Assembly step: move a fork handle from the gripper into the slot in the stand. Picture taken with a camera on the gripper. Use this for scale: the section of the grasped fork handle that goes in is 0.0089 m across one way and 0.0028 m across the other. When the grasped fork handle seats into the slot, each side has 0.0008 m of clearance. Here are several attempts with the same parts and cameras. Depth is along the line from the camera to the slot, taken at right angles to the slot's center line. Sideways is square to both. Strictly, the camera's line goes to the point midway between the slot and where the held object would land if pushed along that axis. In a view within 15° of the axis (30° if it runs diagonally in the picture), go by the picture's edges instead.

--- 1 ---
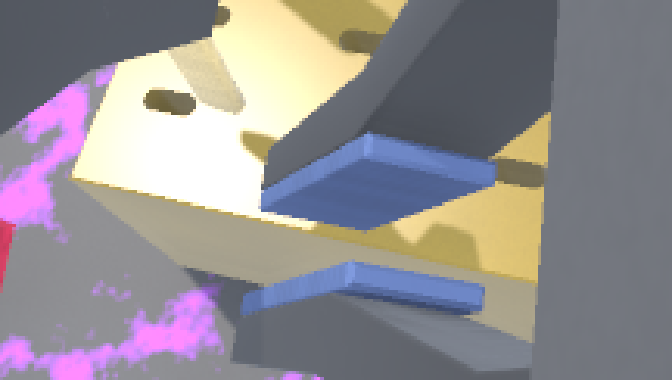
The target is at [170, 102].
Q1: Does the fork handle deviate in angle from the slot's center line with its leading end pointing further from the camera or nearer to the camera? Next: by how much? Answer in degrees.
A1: further, 5 degrees

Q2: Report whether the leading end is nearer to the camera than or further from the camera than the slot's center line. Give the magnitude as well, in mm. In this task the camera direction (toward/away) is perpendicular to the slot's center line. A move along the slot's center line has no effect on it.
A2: nearer, 12.5 mm

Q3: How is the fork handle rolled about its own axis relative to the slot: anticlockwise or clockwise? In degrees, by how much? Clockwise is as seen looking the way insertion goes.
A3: clockwise, 2 degrees

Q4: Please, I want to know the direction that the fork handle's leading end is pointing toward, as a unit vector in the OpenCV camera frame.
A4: [0.06, 0.49, 0.87]

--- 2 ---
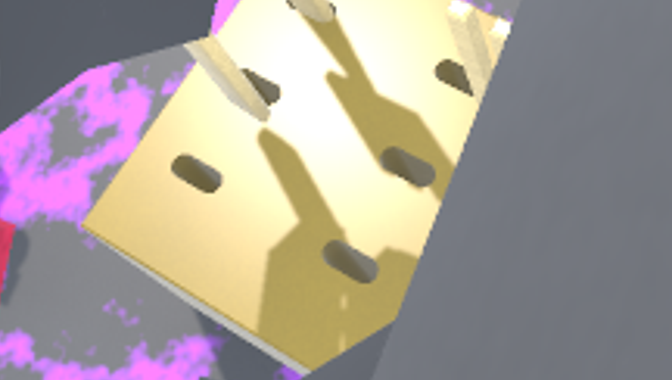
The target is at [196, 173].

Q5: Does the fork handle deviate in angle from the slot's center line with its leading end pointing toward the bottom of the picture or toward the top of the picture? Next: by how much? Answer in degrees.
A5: 0 degrees

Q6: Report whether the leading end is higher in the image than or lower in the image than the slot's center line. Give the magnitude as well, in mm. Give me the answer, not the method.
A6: higher, 8.2 mm

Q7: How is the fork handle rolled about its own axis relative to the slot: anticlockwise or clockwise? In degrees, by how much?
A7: clockwise, 4 degrees

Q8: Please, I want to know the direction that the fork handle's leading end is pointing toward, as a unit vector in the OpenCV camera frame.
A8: [0.16, 0.50, 0.85]

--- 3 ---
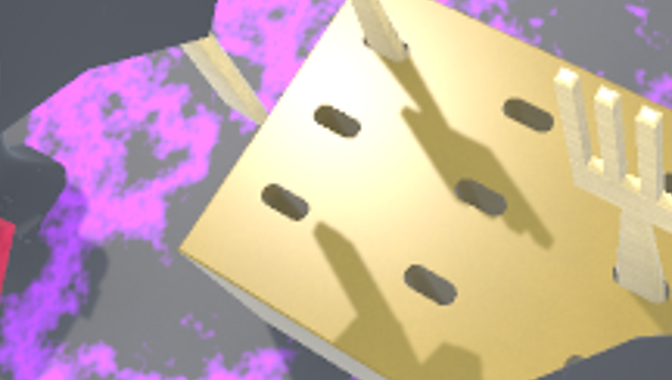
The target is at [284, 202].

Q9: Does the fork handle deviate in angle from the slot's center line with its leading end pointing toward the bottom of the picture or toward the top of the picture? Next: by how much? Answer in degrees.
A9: 0 degrees

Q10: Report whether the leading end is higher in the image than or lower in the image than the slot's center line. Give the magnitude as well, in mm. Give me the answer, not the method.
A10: higher, 6.5 mm

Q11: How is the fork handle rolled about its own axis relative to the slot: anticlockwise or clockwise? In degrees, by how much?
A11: clockwise, 2 degrees

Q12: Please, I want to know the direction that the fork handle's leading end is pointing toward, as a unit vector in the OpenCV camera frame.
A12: [0.15, 0.51, 0.85]

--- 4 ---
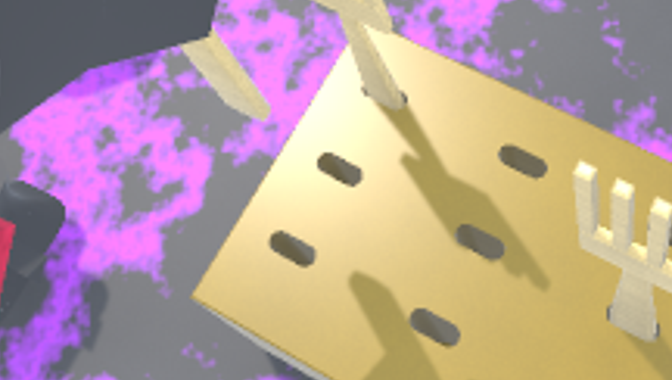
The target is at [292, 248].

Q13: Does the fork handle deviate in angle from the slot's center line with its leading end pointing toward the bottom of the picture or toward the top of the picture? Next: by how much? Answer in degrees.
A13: down, 2 degrees

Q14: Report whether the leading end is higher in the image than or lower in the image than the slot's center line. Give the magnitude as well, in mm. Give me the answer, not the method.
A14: higher, 12.6 mm

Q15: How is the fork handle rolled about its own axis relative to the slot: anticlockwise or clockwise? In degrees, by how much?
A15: anticlockwise, 5 degrees

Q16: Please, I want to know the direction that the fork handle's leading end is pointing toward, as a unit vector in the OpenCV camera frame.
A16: [0.16, 0.50, 0.85]
